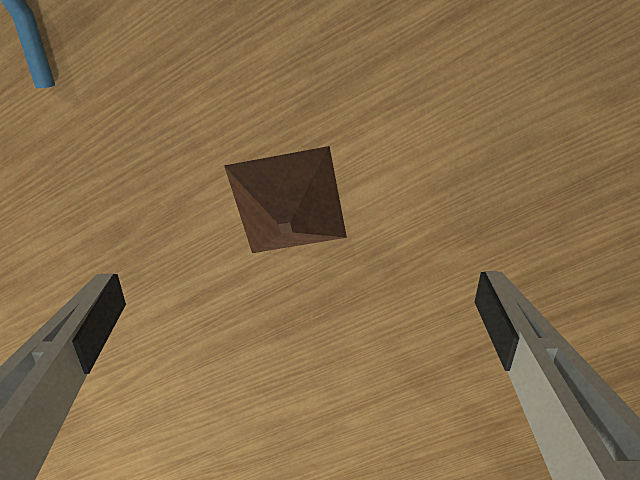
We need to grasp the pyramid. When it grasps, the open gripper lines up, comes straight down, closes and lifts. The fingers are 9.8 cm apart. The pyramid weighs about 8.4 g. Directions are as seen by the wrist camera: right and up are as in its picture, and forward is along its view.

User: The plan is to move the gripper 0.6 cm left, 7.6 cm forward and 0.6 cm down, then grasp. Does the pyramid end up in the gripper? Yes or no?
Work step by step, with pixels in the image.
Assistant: Open fingertips: [181, 284] and [406, 283]
Their height above the table: 1.0 cm
Way in: clear.
Between the pads: nothing. They close 1.5 cm to the side of it.
Answer: No
